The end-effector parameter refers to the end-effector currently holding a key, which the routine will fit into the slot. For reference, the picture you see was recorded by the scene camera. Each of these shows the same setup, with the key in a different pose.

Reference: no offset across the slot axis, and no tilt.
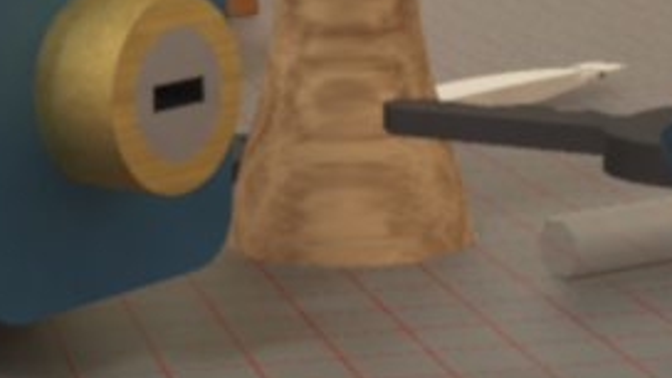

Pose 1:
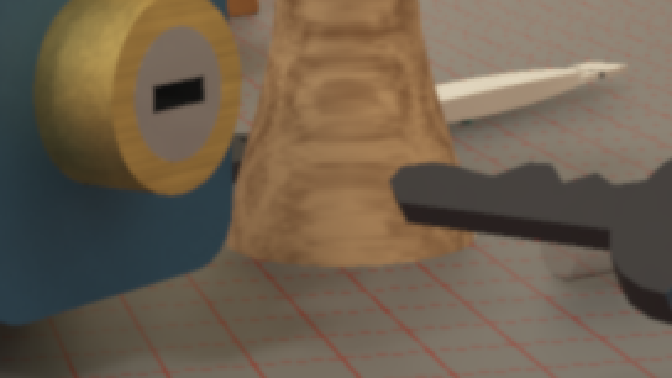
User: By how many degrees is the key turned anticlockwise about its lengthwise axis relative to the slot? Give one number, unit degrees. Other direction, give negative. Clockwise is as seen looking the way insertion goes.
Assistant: 28

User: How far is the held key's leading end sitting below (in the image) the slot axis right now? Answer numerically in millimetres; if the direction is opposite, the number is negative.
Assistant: 6.8

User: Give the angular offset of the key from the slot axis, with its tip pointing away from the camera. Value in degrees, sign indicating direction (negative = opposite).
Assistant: 0

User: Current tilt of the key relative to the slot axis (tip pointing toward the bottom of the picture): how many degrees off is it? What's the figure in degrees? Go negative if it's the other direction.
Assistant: 0

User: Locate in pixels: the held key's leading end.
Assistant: (398, 183)

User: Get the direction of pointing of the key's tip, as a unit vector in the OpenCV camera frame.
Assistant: [-0.75, -0.16, 0.65]

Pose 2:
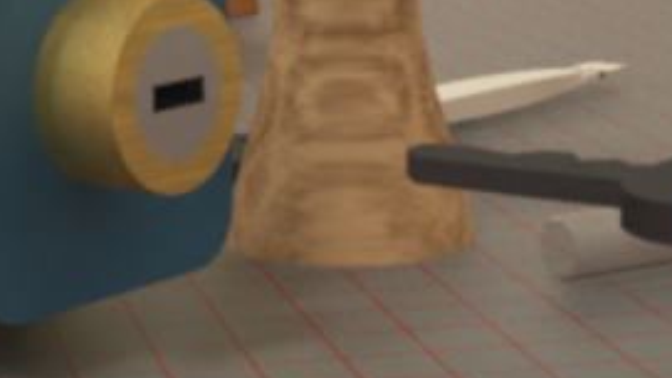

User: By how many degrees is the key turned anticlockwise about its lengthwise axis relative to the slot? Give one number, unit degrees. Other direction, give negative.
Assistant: 2

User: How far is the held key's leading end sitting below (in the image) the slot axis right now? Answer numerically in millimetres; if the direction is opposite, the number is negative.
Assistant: 4.2

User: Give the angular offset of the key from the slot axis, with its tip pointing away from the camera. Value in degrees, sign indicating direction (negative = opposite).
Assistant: 2

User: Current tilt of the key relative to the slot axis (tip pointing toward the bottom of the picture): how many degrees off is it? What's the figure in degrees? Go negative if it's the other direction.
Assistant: 0

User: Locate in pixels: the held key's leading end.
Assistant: (413, 159)

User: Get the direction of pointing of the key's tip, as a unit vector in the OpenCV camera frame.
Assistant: [-0.72, -0.16, 0.67]

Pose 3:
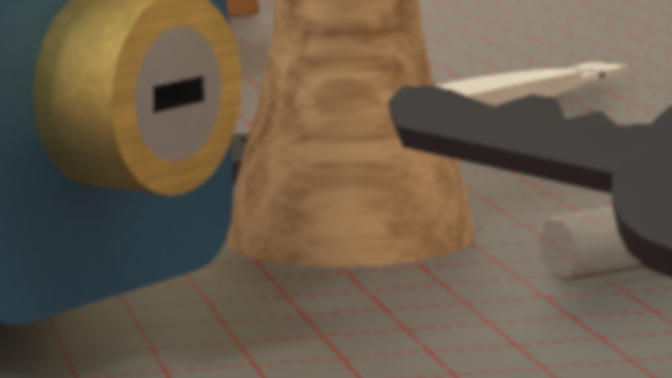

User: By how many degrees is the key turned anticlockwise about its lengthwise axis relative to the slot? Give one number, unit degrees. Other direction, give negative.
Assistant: 29

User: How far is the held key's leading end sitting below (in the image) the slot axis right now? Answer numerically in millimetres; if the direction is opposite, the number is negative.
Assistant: -0.8

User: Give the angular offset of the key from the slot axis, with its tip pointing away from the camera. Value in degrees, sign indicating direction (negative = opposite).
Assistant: -2

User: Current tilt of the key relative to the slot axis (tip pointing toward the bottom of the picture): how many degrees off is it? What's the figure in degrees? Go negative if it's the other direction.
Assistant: -6

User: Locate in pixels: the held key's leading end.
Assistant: (396, 105)

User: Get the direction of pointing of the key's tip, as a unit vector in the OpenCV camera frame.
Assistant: [-0.76, -0.25, 0.61]

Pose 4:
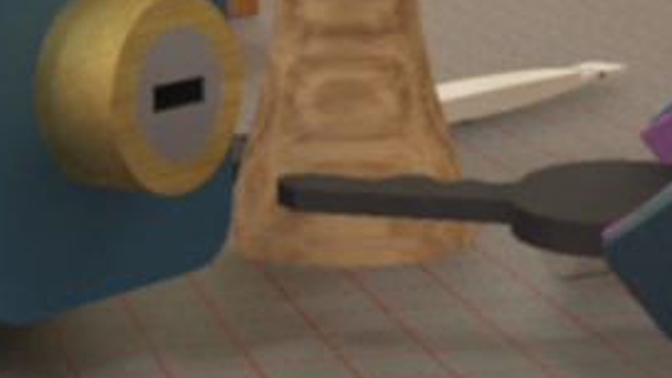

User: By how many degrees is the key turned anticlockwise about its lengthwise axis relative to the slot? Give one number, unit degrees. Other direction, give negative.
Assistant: 4

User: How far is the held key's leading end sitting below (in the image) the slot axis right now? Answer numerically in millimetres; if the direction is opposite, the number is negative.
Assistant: 9.0

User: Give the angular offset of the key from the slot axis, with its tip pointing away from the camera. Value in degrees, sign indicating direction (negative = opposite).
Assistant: -20

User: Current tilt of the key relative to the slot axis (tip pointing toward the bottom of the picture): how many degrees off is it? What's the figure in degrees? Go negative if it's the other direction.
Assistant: 3

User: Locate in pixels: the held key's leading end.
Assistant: (279, 189)

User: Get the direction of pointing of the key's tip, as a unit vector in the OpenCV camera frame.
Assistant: [-0.93, -0.08, 0.35]

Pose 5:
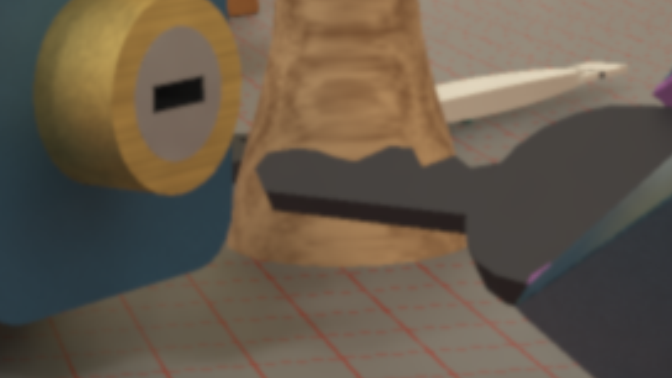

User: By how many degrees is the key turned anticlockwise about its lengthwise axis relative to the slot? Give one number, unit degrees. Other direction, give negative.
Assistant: 31

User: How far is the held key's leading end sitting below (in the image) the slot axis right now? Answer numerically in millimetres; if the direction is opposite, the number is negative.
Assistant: 6.8

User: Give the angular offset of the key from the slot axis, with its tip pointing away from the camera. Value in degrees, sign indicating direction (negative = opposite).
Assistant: -1

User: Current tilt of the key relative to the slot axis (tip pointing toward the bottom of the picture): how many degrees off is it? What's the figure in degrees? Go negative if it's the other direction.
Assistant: 0

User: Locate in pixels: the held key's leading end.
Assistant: (265, 170)

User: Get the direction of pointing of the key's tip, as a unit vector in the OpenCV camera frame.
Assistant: [-0.76, -0.15, 0.64]

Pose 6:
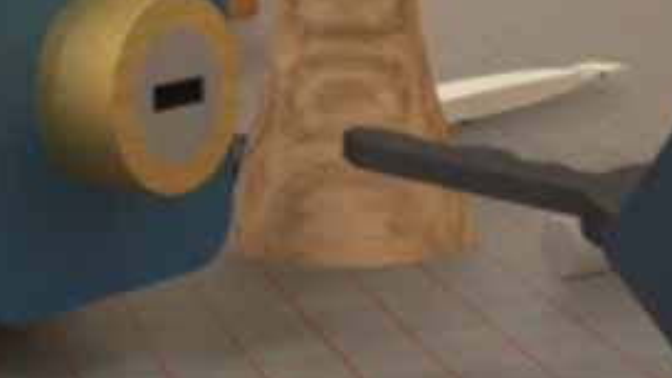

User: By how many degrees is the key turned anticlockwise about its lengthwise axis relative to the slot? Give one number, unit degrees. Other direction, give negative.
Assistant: 1

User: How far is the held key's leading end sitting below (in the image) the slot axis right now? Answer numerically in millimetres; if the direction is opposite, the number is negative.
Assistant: 3.1

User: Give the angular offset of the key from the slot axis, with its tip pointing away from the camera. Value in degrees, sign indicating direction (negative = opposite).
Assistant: -12

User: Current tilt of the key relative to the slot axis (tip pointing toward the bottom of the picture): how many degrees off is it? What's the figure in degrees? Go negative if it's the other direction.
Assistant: -6

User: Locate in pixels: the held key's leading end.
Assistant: (348, 140)

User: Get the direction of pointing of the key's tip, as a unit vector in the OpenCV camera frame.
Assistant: [-0.85, -0.24, 0.46]

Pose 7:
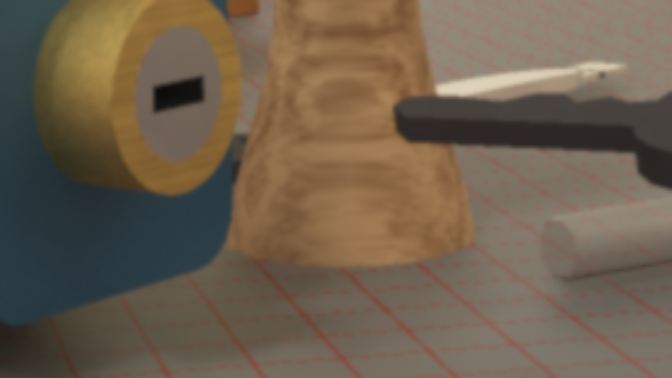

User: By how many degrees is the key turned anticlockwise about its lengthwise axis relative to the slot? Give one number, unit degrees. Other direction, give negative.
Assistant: 11

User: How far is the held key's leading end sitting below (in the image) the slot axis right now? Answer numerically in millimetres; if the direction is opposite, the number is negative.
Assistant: 0.0

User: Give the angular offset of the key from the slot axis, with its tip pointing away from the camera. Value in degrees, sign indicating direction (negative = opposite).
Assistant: -5

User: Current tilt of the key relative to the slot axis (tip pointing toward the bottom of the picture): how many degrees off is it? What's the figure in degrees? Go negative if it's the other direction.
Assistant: 3

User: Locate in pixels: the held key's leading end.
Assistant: (400, 114)

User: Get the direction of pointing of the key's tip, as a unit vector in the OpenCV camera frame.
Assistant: [-0.80, -0.10, 0.59]
